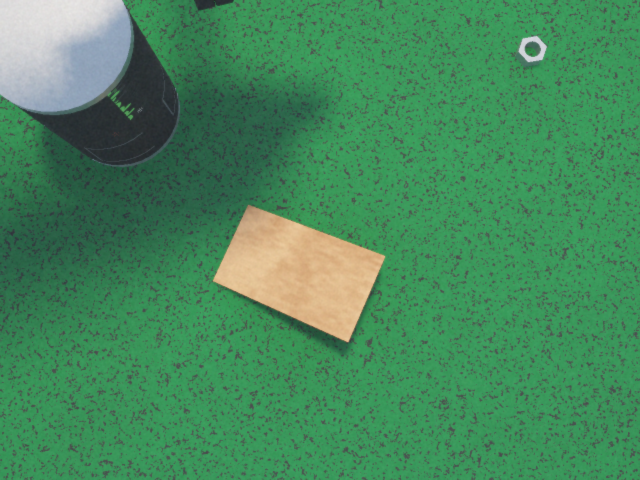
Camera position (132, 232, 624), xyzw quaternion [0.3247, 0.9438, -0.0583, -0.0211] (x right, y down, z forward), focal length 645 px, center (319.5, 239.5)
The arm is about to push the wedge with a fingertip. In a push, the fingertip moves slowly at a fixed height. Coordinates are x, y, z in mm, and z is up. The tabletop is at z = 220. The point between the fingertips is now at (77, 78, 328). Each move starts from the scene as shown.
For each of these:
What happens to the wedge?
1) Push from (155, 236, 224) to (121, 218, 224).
It slides, and turns counterclockwise by about 25° (seen from above).
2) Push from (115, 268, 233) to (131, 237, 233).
It slides, and turns clockwise by about 25° (seen from above).
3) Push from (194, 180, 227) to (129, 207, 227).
It slides, and turns clockwise by about 20° (seen from above).
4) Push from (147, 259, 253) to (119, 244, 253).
It slides, and turns counterclockwise by about 15° (seen from above).
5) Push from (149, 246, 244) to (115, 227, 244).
It slides, and turns counterclockwise by about 25° (seen from above).
